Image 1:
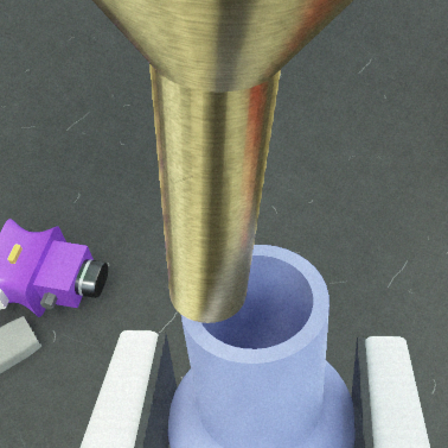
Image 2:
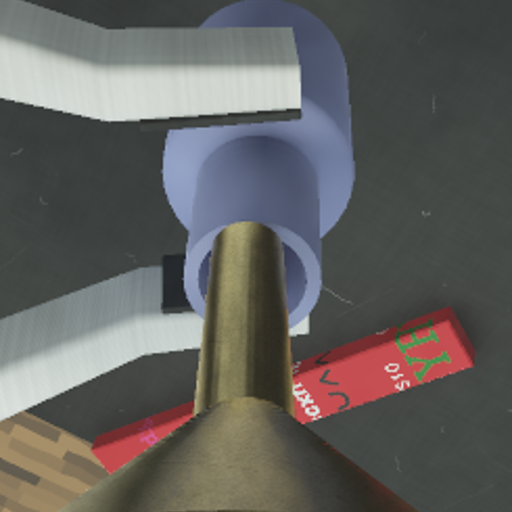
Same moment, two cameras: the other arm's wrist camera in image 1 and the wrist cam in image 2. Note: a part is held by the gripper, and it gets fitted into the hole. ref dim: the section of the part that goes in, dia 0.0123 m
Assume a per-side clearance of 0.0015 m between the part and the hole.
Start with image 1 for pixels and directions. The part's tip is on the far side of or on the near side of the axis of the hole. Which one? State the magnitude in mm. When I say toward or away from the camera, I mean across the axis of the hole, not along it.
0.7 mm to the far side

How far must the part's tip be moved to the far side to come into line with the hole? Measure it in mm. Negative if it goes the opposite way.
-0.7

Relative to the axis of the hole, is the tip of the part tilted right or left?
left

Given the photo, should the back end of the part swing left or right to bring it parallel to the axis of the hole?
left

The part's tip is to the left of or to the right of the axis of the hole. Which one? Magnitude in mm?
5.8 mm left

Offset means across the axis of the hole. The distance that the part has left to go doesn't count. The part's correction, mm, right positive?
5.8 mm
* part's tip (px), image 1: (208, 291)
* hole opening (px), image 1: (254, 299)
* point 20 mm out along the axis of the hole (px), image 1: (247, 184)
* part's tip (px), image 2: (247, 251)
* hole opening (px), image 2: (252, 281)
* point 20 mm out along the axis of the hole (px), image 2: (247, 367)
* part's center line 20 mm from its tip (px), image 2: (245, 350)
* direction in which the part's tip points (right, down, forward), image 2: [0.01, -0.74, 0.68]
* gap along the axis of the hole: 1.7 mm
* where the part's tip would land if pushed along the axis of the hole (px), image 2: (247, 244)
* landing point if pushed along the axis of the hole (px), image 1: (209, 299)

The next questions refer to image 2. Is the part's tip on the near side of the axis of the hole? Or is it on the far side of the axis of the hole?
near side

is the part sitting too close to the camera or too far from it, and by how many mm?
too close to the camera, 5.8 mm
